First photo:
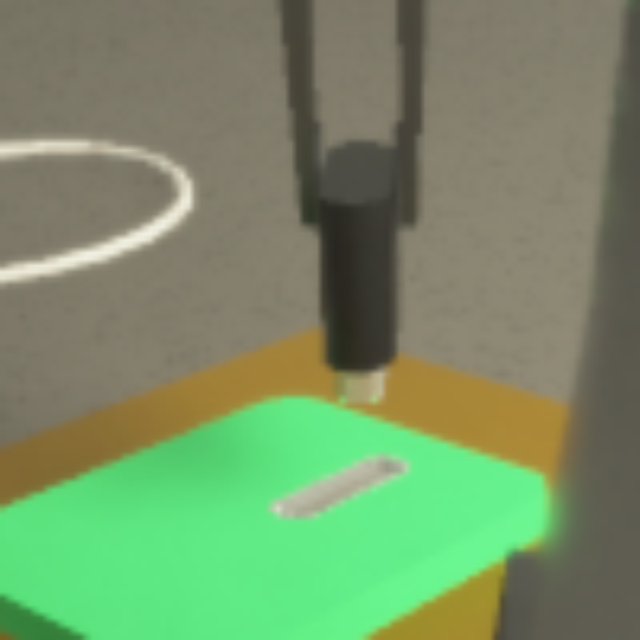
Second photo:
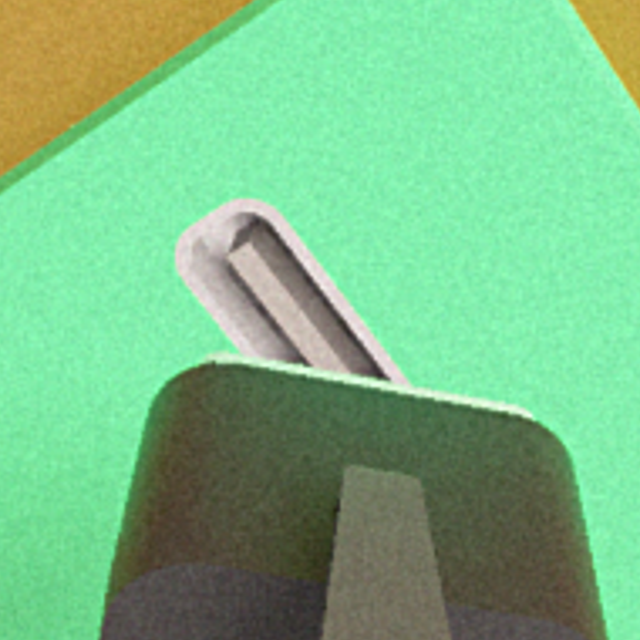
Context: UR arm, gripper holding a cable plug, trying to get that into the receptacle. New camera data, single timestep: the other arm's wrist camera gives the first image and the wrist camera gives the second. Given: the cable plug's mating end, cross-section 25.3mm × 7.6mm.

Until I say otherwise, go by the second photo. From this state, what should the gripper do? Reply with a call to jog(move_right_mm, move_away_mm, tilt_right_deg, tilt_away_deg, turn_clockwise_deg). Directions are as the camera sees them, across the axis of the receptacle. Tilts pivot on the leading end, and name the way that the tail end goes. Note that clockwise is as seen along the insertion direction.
jog(-5.2, 6.7, -4, 4, 44)
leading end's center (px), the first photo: [364, 369]
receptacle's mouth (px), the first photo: [341, 486]
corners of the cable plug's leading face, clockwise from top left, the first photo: [347, 338], [390, 338], [382, 403], [335, 403]
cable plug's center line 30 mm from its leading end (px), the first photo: [359, 207]
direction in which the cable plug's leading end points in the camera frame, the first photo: [-0.07, 0.91, 0.41]
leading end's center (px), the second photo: [362, 425]
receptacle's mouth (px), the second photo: [310, 348]
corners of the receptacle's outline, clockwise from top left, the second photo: [176, 252], [254, 200], [437, 440], [362, 485]
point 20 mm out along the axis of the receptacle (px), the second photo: [282, 459]
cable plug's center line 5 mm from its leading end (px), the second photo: [362, 454]
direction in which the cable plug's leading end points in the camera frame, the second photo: [-0.07, -0.51, 0.86]
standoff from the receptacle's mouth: 25 mm
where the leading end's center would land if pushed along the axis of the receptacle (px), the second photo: [388, 290]
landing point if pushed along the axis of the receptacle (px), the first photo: [376, 497]

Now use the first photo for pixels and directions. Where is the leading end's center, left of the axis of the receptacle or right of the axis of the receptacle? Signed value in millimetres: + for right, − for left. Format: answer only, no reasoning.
6

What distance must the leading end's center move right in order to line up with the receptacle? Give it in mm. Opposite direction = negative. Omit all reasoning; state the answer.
-6
